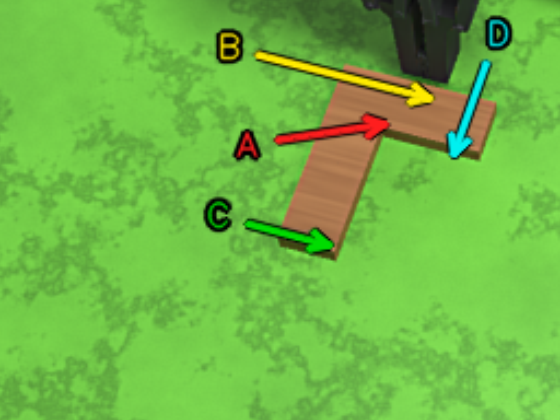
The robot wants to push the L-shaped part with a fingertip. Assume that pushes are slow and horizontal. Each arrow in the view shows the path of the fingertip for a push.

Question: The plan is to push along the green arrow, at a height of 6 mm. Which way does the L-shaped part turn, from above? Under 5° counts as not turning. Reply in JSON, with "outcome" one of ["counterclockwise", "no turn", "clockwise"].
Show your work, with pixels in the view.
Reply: The push goes from [248, 224] to [328, 245].
In the view, it goes mostly right.
The center of mass is at [373, 146].
The push's line passes below the center of mass.
Pushing right, below the center of mass, turns it counterclockwise.
Answer: {"outcome": "counterclockwise"}
